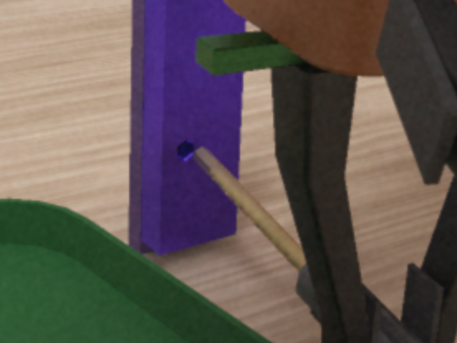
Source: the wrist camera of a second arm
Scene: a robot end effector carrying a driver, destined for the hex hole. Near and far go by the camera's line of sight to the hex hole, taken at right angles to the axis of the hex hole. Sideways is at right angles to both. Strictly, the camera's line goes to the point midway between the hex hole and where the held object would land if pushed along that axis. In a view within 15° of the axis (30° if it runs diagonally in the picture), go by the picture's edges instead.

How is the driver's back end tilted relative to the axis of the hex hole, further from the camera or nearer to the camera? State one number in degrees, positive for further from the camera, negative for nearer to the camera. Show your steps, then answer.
Tip at [199, 153]
50 mm back along its center line: [295, 254]
If it were straight, that would be at [299, 216]
The difference has a component of 20.7 px further from the camera
At about 2.52 px/mm, that's 20.7 / 2.52 = 8.2 mm
Its back end leans asin(8.2 / 50) = 9° that way, so its tip points nearer to the camera
=> +9

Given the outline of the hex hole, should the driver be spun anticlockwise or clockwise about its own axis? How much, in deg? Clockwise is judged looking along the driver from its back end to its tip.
Unclear from this view: probably between 21° clockwise and 9° anticlockwise. A closer look or another angle would help.

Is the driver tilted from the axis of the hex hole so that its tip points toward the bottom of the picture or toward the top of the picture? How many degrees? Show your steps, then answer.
Tip at [199, 153]
50 mm back along its center line: [295, 254]
If it were straight, that would be at [299, 216]
The difference has a component of 35.3 px toward the bottom of the picture
At about 3.62 px/mm, that's 35.3 / 3.62 = 9.8 mm
Its back end leans asin(9.8 / 50) = 11° that way, so its tip points toward the top of the picture
=> up, 11°

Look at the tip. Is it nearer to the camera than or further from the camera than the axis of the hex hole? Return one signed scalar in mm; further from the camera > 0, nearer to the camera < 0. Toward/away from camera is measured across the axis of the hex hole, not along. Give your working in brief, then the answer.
Tip at [199, 153], hex hole at [185, 150]
Gap along the axis ≈ 1.6 mm
Pushed straight in, it lands at [196, 151]
Its miss has a component of 10.1 px further from the camera
Scale that way ≈ 2.45 px/mm
Offset = 10.1 / 2.45 = 4.1 mm
=> +4.1

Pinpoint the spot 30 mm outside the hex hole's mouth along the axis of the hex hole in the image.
[241, 185]

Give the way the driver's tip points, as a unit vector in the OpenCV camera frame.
[-0.50, -0.48, 0.72]
